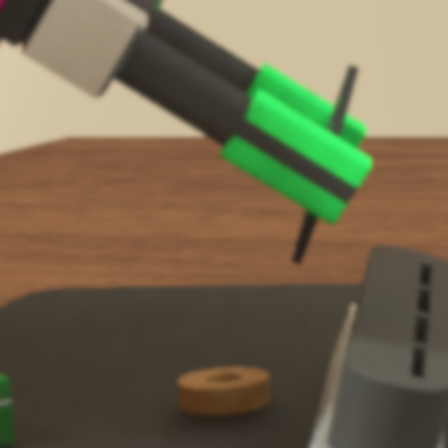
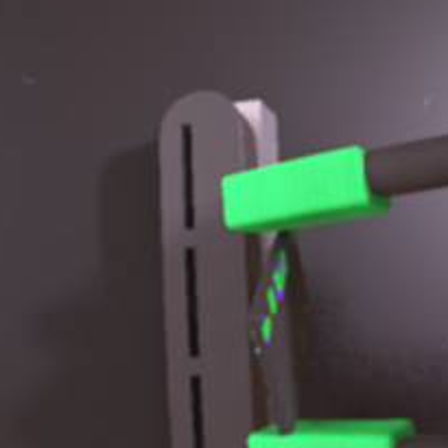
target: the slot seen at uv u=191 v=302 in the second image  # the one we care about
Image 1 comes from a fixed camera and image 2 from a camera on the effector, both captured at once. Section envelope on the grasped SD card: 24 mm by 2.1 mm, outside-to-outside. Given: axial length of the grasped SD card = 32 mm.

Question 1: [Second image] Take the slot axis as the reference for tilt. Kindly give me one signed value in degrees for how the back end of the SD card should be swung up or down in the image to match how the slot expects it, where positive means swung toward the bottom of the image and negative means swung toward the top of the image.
-32.3°
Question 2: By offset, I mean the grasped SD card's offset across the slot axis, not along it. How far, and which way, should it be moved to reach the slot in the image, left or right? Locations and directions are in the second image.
25.5 mm left
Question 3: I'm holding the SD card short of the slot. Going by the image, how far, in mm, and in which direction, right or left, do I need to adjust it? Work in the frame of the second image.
25.5 mm, left
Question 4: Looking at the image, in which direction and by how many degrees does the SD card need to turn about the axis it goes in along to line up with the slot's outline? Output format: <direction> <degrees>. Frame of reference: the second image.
clockwise 3.5
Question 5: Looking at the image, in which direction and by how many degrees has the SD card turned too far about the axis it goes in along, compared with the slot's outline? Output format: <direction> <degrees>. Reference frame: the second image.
counterclockwise 3.5
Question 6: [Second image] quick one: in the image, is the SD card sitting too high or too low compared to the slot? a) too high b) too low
a
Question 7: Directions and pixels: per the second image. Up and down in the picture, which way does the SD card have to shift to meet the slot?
Down
